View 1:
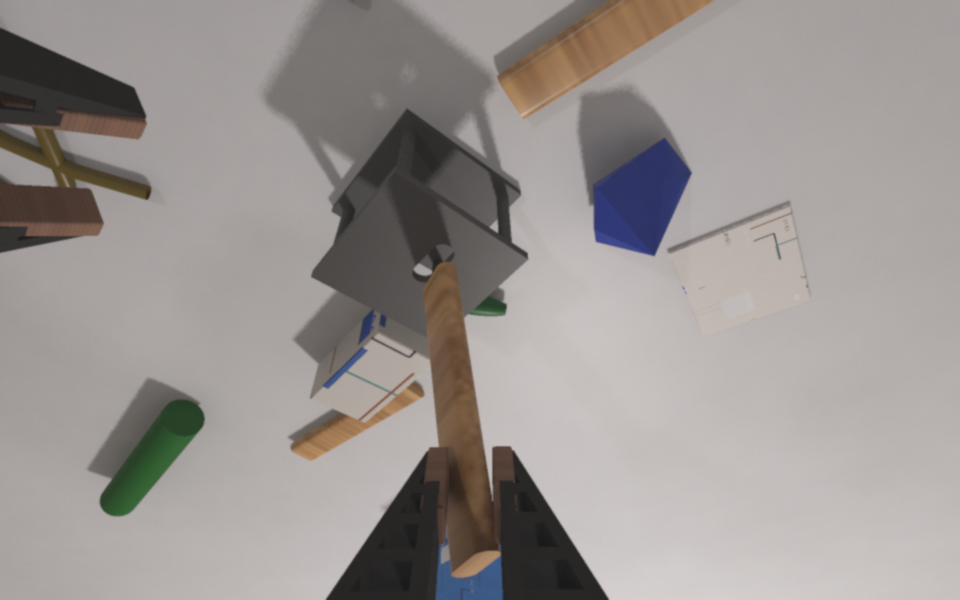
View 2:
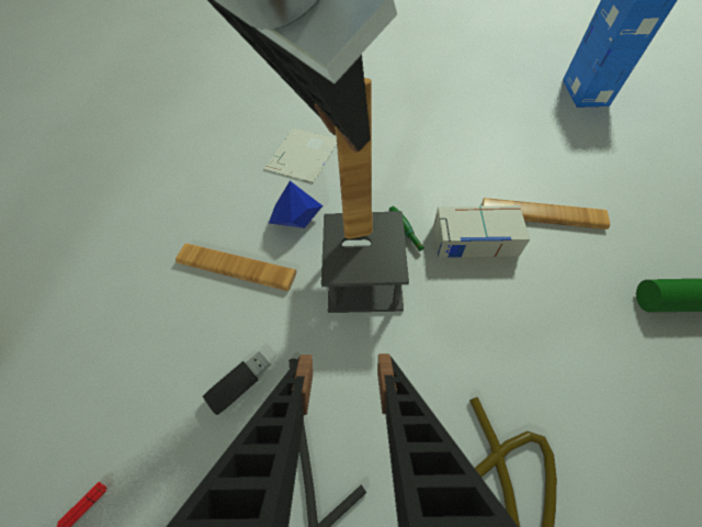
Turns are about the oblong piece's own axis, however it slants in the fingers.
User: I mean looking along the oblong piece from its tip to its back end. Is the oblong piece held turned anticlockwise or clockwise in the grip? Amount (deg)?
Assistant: anticlockwise, 27°

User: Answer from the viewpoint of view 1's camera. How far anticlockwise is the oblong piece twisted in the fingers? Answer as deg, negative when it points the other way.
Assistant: -27

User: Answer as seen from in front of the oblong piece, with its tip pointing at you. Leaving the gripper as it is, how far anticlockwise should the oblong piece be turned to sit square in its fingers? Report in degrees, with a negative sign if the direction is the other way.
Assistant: -27
